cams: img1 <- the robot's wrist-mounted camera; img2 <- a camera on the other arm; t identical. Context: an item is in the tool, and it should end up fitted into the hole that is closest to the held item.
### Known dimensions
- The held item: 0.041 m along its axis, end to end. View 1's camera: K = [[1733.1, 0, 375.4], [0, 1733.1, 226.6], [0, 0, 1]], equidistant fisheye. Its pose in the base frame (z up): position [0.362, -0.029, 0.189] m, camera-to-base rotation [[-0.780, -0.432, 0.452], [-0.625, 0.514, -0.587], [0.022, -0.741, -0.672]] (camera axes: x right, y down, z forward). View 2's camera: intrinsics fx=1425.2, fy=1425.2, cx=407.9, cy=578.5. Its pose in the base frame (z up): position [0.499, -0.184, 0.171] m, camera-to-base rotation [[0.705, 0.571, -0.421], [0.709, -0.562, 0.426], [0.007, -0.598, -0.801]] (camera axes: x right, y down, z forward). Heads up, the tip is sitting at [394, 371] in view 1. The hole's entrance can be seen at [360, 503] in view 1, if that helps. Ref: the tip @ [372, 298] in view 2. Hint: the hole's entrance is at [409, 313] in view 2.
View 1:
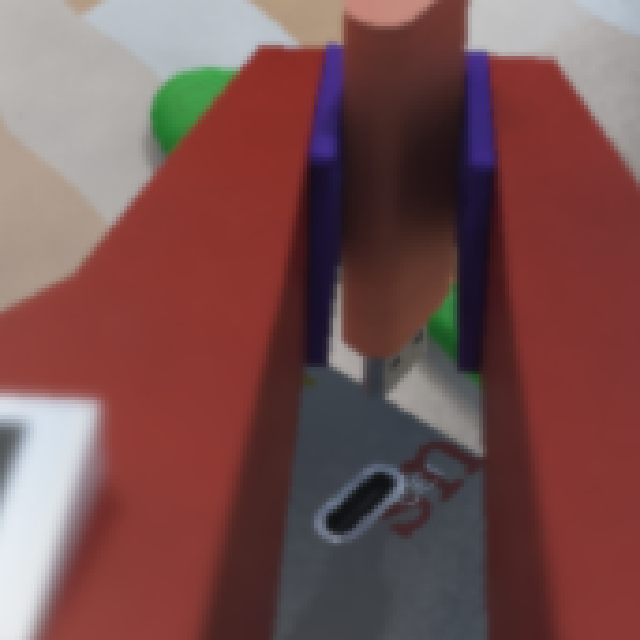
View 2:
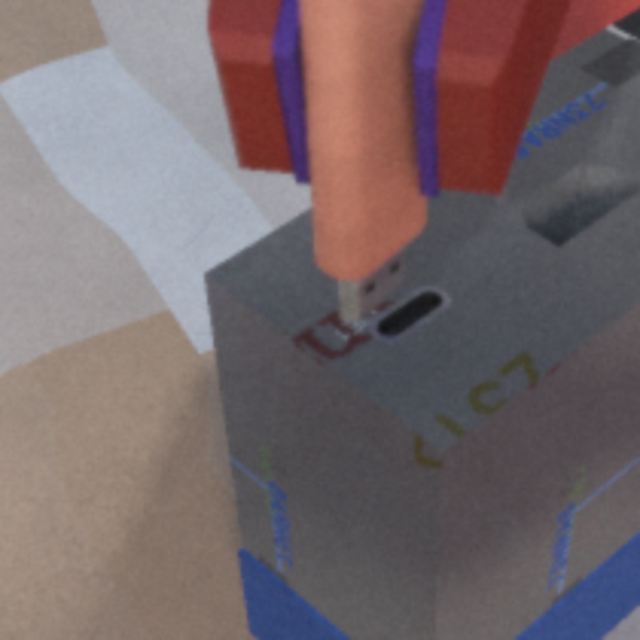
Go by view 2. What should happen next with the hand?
Turn the item 6° clockwise, as seen from its tail end. Shift the item 0.0037 m right and 0.0075 m farther from the camera. Then guide it straight in.
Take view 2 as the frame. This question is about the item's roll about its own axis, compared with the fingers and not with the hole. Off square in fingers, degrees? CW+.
+31°
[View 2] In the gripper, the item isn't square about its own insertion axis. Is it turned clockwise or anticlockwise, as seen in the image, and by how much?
clockwise, 31°
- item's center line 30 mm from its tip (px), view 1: [404, 98]
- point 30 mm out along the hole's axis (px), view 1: [366, 257]
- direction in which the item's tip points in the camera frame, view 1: [-0.02, 0.75, 0.66]
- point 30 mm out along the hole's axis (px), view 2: [412, 57]
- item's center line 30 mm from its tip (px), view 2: [367, 16]
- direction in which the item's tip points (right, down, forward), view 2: [-0.01, 0.58, 0.81]
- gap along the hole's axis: 0.0089 m
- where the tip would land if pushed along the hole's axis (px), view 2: [373, 364]
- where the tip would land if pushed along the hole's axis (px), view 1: [391, 436]
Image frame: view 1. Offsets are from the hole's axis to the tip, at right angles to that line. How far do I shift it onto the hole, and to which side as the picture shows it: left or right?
2.6 mm to the left
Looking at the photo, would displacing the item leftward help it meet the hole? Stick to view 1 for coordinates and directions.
Yes
